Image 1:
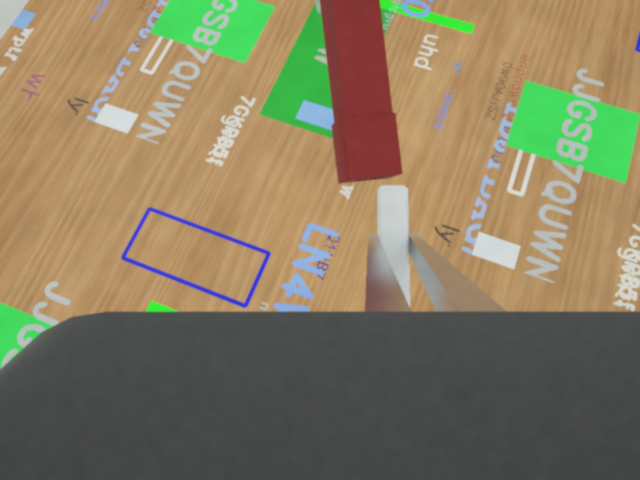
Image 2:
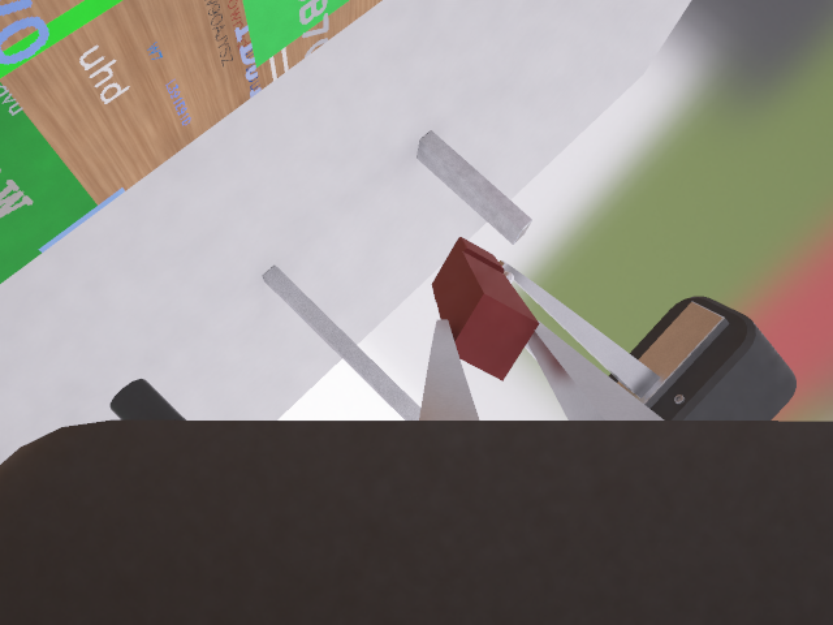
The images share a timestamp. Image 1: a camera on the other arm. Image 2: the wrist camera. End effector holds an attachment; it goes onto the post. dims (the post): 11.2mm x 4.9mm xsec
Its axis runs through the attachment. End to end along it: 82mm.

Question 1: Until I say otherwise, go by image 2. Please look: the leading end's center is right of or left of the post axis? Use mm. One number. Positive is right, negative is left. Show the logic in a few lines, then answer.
Leading end at x=462, y=270, post at x=503, y=284
Gap along the axis ≈ 6.3 mm
Pushed straight on, it lands at x=461, y=269
Its miss has a component of 41.8 px left
Scale that way ≈ 2.5 px/mm
Offset = 41.8 / 2.5 = 16.7 mm
Answer: -16.7
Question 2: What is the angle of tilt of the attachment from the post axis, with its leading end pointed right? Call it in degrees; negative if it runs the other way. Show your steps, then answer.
Leading end at x=462, y=270
50 mm back along its center line: x=478, y=306
If it were straight, that would be at x=477, y=278
The difference has a component of 2.4 px right
At about 3.18 px/mm, that's 2.4 / 3.18 = 0.8 mm
Its rear end leans asin(0.8 / 50) = 1° that way, so its leading end points left
Answer: -1
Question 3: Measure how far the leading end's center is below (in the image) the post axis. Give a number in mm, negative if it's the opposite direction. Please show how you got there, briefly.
Leading end at x=462, y=270, post at x=503, y=284
Gap along the axis ≈ 6.3 mm
Pushed straight on, it lands at x=461, y=269
Its miss has a component of 14.4 px up in the image
Scale that way ≈ 2.5 px/mm
Offset = 14.4 / 2.5 = 5.8 mm
Answer: -5.8
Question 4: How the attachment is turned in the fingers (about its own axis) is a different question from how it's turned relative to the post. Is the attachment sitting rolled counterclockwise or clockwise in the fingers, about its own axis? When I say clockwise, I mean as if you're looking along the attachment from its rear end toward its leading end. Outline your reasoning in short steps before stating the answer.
Across its leading end, its midline runs from x=448, y=295 to x=477, y=245
Square in the fingers, that would run from x=461, y=298 to x=463, y=242
So it's rolled about 28° clockwise
Answer: Clockwise
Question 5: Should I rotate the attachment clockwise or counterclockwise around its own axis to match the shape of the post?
Clockwise
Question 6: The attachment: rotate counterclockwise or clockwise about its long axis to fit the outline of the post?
Clockwise
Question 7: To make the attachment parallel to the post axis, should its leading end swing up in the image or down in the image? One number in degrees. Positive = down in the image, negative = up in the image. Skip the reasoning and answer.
+10
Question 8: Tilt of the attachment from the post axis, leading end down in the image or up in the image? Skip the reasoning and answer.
Up
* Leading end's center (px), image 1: x=369, y=178
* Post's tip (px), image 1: x=392, y=186
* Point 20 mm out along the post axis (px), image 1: x=391, y=132
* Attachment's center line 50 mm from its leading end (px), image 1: x=355, y=53
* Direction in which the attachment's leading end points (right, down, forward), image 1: [0.12, 0.99, 0.03]
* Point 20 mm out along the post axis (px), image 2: x=511, y=288
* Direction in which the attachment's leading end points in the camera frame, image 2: [-0.03, -0.28, 0.96]
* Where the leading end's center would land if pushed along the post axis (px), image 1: x=369, y=194
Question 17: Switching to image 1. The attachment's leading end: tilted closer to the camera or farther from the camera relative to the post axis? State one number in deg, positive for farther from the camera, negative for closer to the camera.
+8
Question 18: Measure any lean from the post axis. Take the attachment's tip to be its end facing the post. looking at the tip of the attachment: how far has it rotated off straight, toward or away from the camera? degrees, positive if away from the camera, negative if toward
+8°
